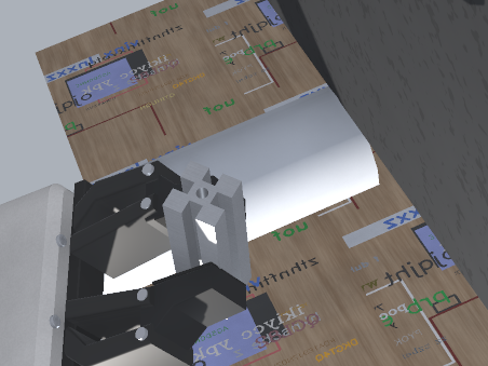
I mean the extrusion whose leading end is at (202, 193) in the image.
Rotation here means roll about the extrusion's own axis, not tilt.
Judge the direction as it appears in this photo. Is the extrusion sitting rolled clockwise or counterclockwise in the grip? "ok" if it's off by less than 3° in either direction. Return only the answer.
clockwise

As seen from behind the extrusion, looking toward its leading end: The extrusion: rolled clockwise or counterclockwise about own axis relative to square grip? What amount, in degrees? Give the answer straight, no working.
counterclockwise, 28°

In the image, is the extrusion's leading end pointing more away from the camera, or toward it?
toward

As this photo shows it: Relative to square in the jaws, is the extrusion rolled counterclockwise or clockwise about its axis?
clockwise
